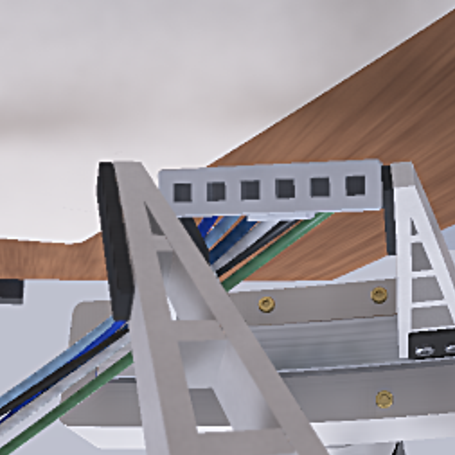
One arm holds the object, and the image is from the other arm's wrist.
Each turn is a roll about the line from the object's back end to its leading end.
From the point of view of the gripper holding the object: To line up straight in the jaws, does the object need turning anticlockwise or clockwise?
Clockwise
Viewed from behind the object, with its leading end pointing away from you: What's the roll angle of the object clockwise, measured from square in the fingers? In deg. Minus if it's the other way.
-4
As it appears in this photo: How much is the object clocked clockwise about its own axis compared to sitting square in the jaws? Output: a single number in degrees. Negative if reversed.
4
